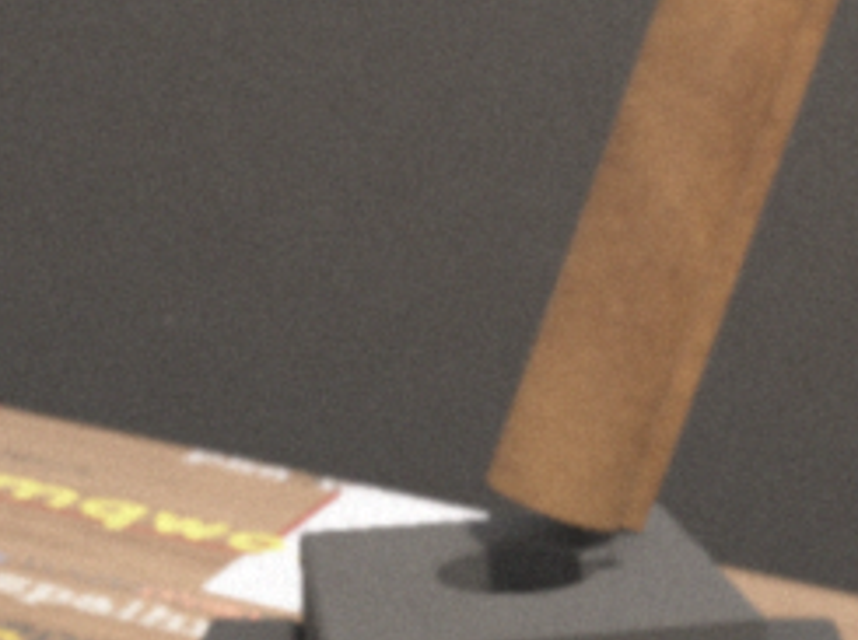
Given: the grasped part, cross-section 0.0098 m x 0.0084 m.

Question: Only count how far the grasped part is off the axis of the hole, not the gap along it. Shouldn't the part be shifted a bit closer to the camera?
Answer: Yes

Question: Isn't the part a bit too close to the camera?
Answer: No

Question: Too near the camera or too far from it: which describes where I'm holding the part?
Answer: Too far from it.

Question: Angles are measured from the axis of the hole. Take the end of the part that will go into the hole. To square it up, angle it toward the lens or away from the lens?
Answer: Away from the lens

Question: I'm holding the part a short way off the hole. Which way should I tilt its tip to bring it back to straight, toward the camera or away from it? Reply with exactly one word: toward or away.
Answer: away

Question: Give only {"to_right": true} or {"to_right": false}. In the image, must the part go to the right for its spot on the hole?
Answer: {"to_right": false}

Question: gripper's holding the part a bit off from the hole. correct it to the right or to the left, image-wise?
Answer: to the left

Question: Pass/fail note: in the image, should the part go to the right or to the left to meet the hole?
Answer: To the left

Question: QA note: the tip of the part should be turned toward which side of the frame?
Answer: Right

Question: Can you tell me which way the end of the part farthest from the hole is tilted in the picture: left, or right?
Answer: Right
